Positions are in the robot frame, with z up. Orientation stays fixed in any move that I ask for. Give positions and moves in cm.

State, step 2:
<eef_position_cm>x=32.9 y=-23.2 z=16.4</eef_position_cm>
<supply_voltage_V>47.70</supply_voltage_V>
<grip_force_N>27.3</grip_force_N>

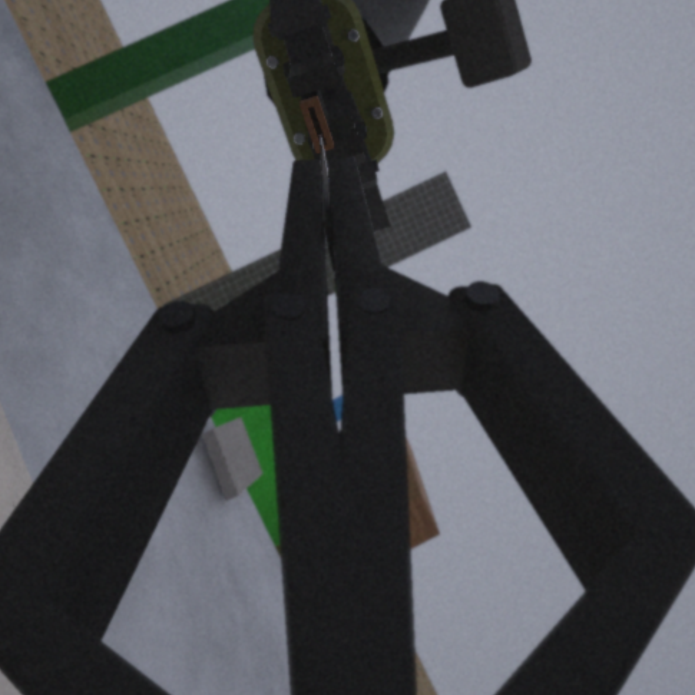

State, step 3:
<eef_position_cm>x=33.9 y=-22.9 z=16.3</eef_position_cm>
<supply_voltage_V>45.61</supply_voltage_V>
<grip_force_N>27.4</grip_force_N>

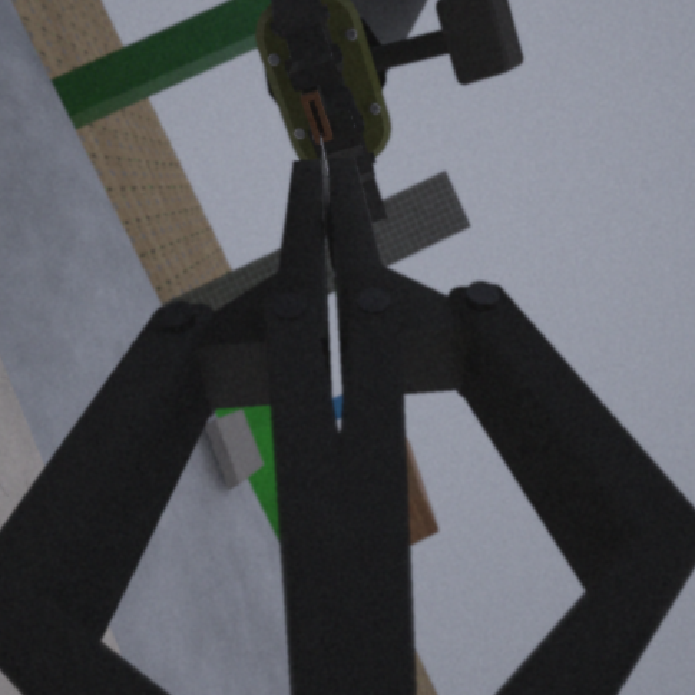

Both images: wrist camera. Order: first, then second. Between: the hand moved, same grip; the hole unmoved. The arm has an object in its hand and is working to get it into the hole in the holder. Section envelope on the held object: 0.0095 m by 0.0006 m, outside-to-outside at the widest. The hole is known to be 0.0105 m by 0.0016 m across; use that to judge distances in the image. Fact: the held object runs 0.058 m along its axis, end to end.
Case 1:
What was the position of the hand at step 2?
x=32.9 y=-23.2 z=16.4

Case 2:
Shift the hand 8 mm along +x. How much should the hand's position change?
x=0.8 y=0.0 z=0.0
